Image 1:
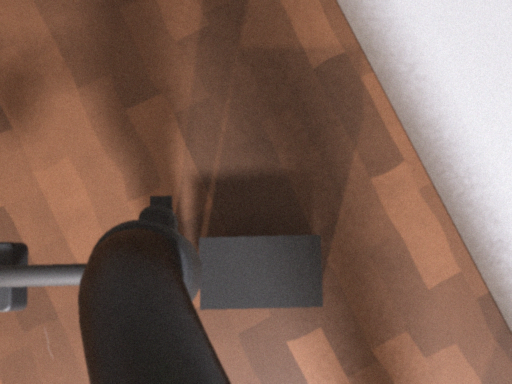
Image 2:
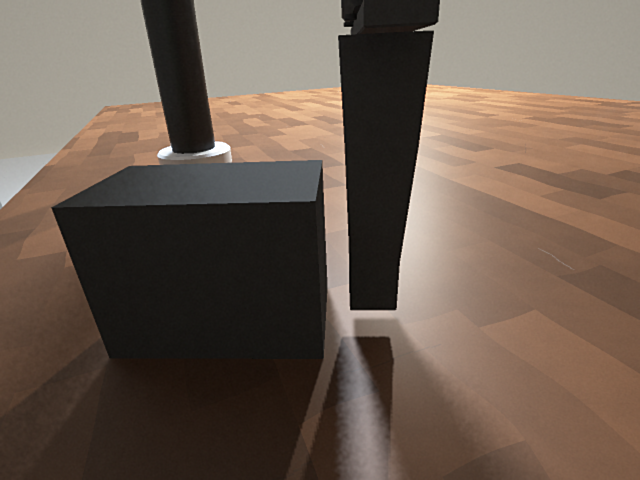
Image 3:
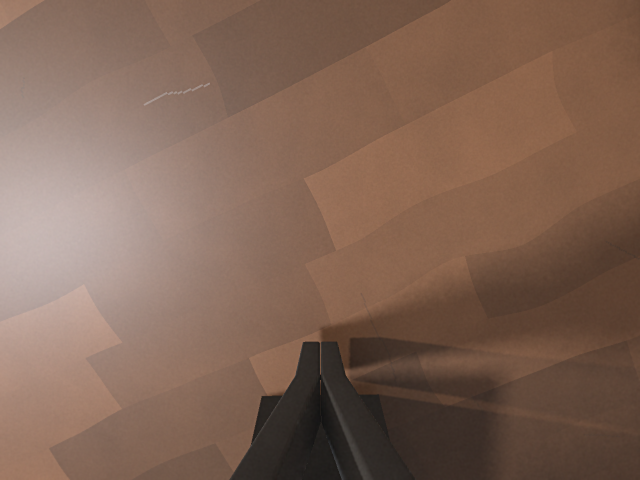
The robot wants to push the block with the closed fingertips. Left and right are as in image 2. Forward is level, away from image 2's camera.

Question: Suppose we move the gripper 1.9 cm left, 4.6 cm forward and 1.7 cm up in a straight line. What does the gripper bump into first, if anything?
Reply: The block
